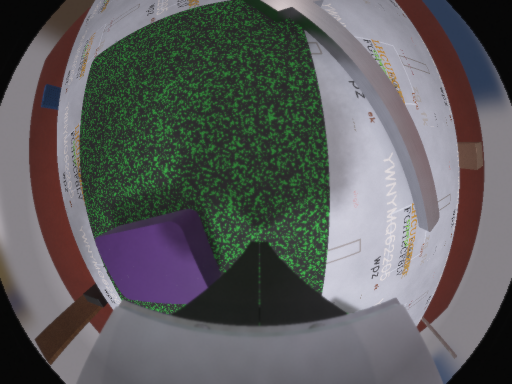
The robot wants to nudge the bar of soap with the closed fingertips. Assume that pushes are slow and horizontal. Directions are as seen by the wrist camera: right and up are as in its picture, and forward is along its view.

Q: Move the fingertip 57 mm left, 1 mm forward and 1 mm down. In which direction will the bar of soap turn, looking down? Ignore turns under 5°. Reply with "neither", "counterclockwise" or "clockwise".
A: counterclockwise

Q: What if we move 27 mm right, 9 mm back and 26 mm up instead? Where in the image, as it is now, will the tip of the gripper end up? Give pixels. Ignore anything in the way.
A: (307, 202)

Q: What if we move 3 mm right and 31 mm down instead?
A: (262, 286)

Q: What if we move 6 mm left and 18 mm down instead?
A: (249, 269)

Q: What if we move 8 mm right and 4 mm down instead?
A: (271, 249)

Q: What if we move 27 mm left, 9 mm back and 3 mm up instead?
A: (212, 242)

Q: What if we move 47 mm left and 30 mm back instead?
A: (164, 256)
